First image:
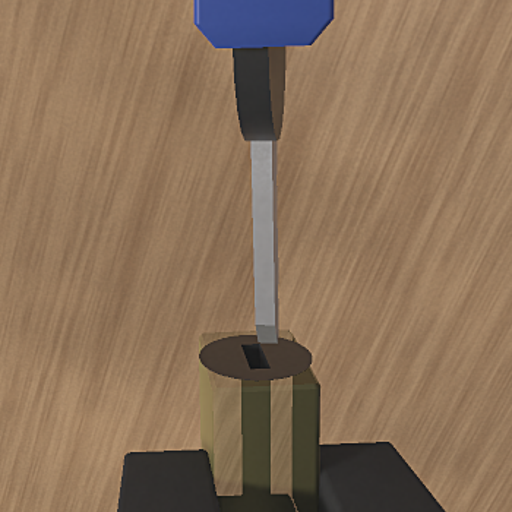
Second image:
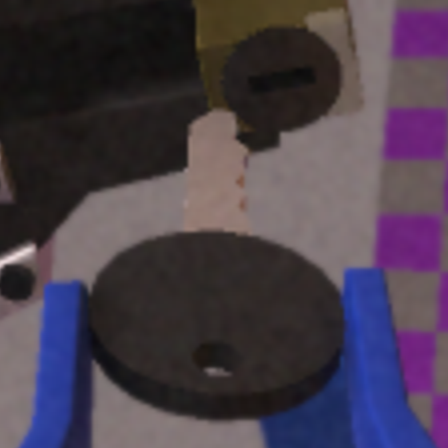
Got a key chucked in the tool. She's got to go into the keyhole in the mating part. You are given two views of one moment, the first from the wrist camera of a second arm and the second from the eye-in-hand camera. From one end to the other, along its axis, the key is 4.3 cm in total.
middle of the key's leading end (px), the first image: (268, 338)
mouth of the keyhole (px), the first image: (255, 356)
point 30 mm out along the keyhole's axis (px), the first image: (254, 86)
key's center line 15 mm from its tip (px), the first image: (265, 199)
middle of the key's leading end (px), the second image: (222, 119)
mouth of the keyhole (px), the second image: (281, 80)
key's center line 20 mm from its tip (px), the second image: (219, 236)
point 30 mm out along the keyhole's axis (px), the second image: (303, 261)
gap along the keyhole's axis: 5 mm
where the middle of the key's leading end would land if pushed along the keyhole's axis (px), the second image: (221, 94)
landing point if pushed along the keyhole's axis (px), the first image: (268, 381)
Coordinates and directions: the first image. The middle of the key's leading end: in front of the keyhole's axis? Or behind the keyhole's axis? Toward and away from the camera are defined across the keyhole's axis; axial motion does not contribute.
in front
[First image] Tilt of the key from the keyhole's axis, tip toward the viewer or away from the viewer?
away
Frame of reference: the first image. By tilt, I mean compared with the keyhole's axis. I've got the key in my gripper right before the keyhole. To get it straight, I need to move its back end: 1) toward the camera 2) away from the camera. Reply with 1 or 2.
2
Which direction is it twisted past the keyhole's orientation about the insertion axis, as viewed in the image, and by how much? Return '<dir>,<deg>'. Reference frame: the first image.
clockwise,14.9
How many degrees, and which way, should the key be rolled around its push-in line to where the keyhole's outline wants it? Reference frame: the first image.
14.9° counterclockwise.
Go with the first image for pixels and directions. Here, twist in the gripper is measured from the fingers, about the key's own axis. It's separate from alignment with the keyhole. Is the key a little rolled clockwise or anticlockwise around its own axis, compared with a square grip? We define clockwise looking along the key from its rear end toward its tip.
clockwise
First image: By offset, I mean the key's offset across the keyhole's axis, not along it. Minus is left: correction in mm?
-1 mm
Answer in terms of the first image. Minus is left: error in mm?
1 mm
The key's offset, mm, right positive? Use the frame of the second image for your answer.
-6 mm
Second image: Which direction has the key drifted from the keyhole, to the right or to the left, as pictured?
It has drifted to the left.
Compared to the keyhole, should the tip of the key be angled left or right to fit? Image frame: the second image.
Left.
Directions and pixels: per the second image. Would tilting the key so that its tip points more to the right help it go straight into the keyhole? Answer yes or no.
no
